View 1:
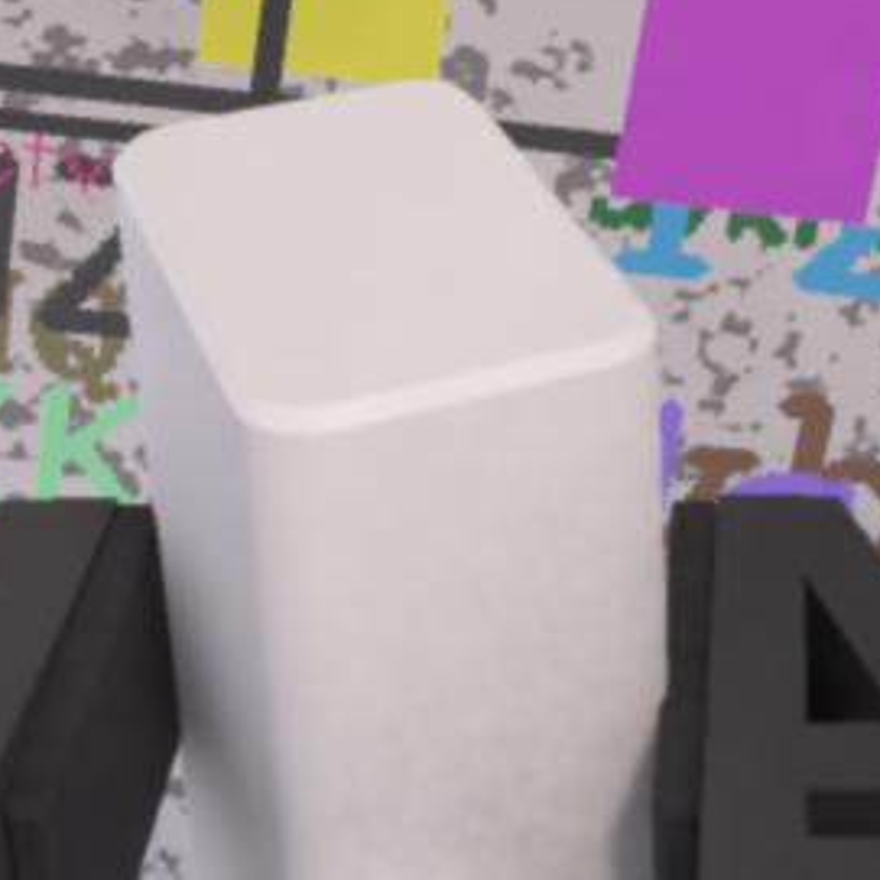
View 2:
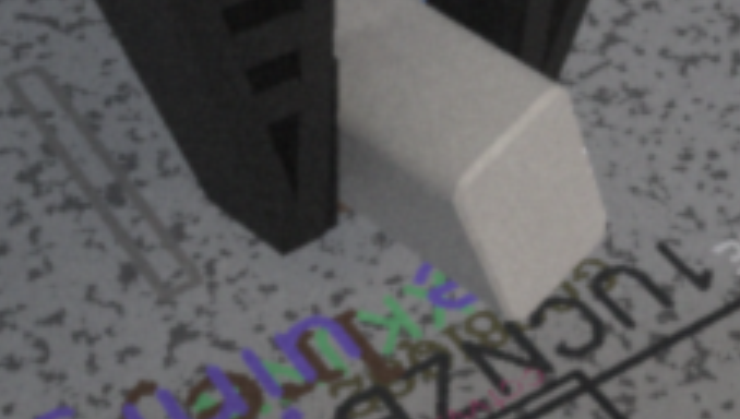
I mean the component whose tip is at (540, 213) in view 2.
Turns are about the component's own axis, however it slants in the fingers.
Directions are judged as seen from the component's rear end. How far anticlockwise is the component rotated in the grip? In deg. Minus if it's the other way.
-24
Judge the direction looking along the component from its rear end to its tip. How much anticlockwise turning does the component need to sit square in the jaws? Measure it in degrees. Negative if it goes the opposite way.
+24
